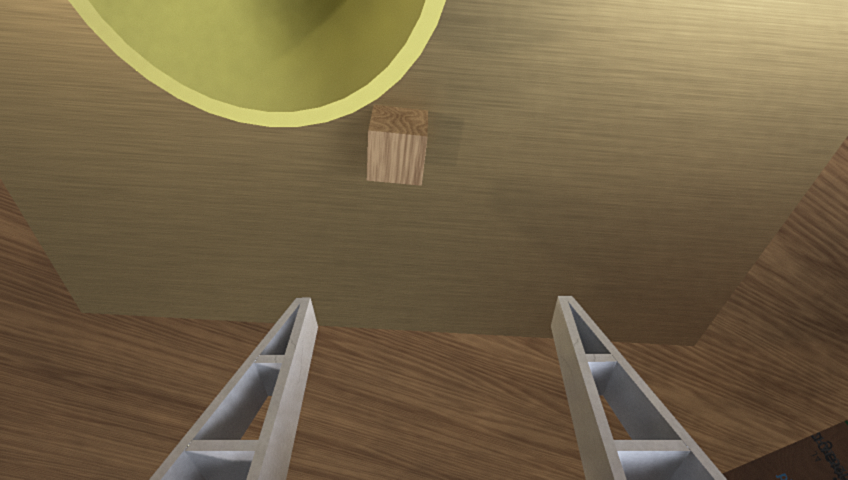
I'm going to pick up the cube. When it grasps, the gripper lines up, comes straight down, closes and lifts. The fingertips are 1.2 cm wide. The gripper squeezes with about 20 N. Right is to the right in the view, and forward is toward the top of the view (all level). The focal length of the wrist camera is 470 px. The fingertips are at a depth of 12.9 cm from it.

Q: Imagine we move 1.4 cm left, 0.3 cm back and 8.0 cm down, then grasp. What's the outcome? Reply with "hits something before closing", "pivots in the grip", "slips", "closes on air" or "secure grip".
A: secure grip

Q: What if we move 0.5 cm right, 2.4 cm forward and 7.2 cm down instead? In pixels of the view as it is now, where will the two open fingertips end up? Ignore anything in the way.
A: (354, 115) and (539, 113)

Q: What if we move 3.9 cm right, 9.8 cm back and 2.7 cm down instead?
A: (443, 410) and (589, 410)
